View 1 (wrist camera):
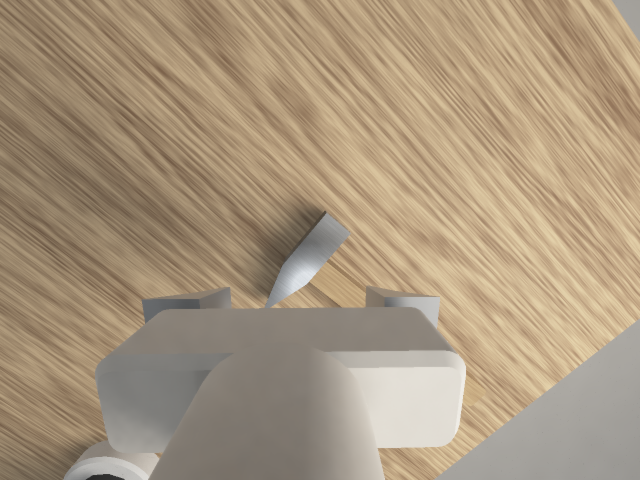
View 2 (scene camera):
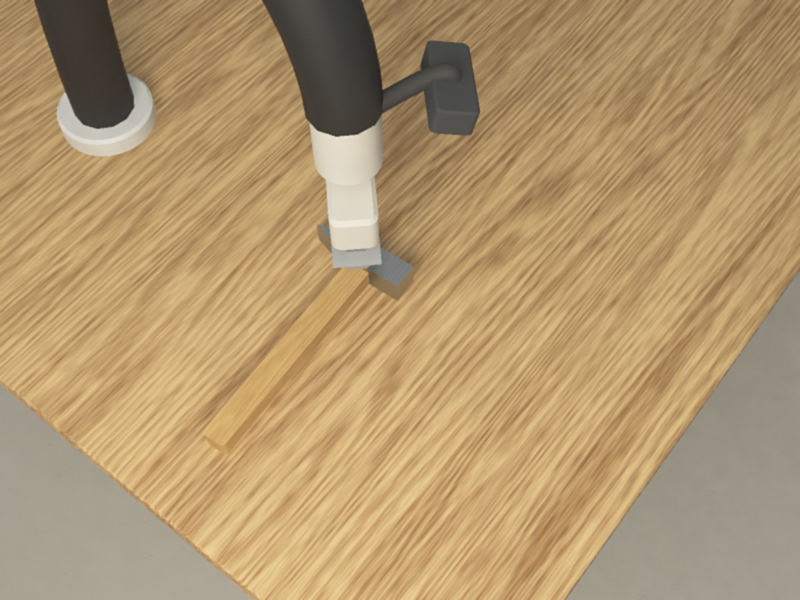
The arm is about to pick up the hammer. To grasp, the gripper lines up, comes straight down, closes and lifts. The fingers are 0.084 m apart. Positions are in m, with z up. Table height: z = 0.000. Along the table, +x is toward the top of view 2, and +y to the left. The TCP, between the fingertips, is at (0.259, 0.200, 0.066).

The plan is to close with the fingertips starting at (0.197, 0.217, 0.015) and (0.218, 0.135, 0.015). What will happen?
A finger hits the hammer on the way in.
